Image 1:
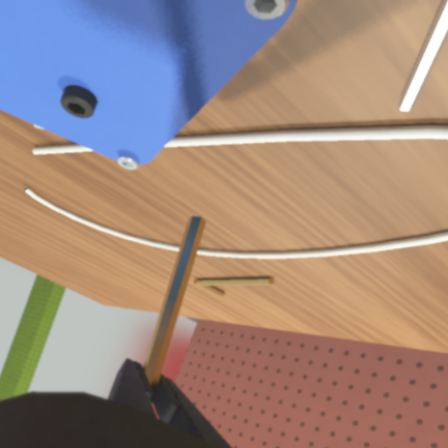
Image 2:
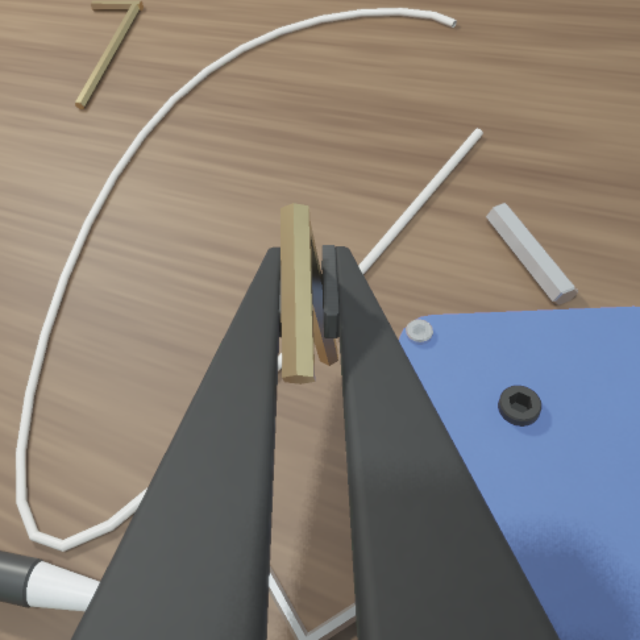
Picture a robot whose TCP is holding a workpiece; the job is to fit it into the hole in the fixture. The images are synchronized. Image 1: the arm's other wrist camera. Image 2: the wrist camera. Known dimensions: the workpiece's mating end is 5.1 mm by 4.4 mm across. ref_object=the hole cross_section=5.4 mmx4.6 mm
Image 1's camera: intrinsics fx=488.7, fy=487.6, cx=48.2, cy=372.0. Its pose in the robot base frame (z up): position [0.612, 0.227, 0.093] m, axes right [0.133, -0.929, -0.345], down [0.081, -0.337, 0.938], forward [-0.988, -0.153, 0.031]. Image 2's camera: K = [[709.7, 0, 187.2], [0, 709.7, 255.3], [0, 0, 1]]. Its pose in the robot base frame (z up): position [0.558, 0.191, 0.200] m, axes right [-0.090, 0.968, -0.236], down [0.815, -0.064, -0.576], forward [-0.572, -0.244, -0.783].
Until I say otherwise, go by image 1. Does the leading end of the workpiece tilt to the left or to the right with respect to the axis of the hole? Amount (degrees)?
left, 2 deg
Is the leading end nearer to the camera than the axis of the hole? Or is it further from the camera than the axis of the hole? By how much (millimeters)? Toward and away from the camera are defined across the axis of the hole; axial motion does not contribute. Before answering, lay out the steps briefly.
Image 1: leading end at (197, 219), hole at (76, 108)
Image 2: leading end at (329, 356), hole at (520, 402)
Let g be the gap along the axis, d the offset away from image 1's camera, and s the offset to the right in image 1
s ≈ 40.9 mm
In image 1 it looks 13.3 mm out along the axis: 0.9 g + 0.43 d - 0.07 s = 13.3
In image 2 it looks -42.6 mm across the axis (right is positive): -0.56 d - 0.83 s = -42.6
Solving: g = 10.6 mm, d = 15.5 mm
Answer: further, 15.5 mm
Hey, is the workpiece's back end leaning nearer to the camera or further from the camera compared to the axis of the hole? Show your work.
If it were straight, the workpiece would be seen about 70° from end-on
It's seen about 60° from end-on
Its back end leans 70 - 60 = 10° nearer to the camera, so its leading end points further from the camera
Answer: nearer
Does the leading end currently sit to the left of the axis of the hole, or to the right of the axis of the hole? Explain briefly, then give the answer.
Leading end at (197, 219), hole at (76, 108)
Gap along the axis ≈ 10.4 mm
Pushed straight in, it lands at (210, 184)
Its miss has a component of 151.7 px to the right
Scale that way ≈ 3.71 px/mm
Offset = 151.7 / 3.71 = 40.9 mm
Answer: right
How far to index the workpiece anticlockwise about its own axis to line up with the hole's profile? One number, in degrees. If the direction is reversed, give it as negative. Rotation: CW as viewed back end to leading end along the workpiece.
0
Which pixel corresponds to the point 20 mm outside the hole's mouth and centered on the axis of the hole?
(49, 183)
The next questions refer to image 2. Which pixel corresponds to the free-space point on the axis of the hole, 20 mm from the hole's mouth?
(533, 363)
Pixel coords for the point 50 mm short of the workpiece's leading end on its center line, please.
(308, 276)
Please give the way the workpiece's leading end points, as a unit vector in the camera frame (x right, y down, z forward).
[0.25, 0.42, 0.87]
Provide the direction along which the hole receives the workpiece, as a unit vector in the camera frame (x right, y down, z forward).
[0.24, 0.58, 0.78]
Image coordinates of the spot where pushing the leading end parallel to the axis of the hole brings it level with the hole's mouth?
(332, 375)
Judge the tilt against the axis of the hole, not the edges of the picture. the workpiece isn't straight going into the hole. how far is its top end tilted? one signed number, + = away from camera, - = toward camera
-11°
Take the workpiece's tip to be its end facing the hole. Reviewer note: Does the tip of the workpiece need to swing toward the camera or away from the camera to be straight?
The tip needs to swing 11° toward the camera.
